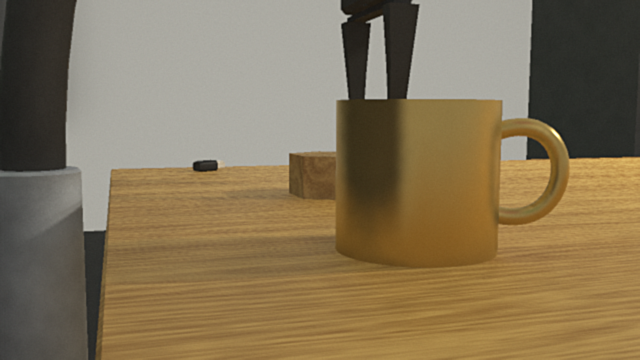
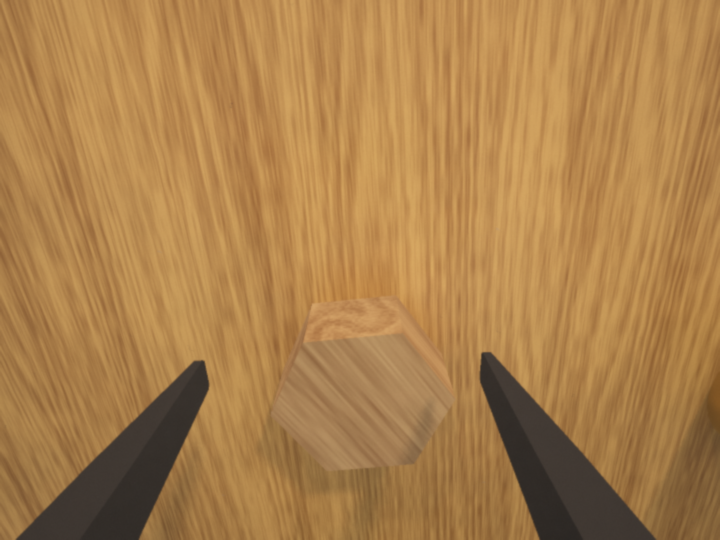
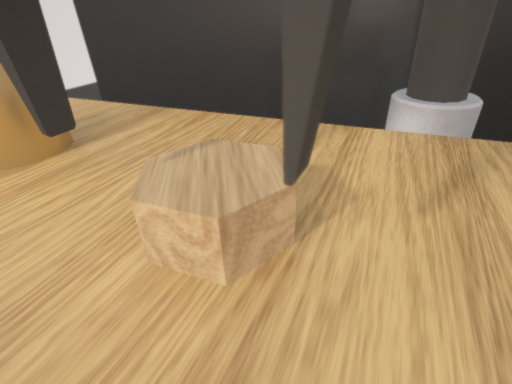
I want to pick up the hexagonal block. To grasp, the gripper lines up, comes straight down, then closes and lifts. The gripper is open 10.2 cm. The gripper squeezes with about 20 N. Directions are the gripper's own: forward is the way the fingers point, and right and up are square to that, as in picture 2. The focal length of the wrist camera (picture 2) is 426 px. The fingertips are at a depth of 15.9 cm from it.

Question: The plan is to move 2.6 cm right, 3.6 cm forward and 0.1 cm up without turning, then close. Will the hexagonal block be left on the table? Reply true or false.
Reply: true

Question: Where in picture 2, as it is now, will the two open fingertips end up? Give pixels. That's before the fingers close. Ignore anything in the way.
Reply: (290, 322) and (517, 315)

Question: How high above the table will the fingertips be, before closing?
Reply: 3.1 cm

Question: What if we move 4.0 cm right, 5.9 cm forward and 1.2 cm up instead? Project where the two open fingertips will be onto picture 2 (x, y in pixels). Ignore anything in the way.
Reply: (323, 277) and (532, 270)

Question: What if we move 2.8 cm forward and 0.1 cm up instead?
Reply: (228, 332) and (463, 325)

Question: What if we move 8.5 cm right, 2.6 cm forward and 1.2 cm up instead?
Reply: (426, 305) and (672, 297)

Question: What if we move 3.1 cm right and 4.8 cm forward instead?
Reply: (306, 310) and (520, 304)

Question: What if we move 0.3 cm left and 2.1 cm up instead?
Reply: (189, 325) and (476, 316)

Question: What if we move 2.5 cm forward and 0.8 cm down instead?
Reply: (229, 354) and (464, 348)
